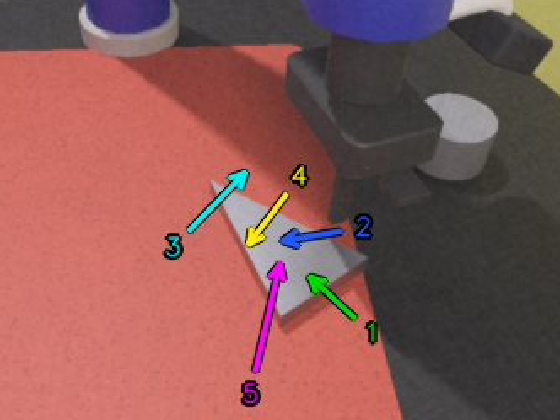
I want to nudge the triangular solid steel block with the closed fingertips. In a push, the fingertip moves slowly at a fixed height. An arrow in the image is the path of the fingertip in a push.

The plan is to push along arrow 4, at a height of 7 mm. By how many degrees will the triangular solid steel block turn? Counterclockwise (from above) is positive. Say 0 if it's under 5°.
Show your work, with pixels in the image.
The push goes from (285, 194) to (248, 244).
In the image, it goes mostly down.
The center of mass is at (283, 253).
The push's line passes left of the center of mass.
Pushing down, left of the center of mass, turns it counterclockwise.
Answer: 33
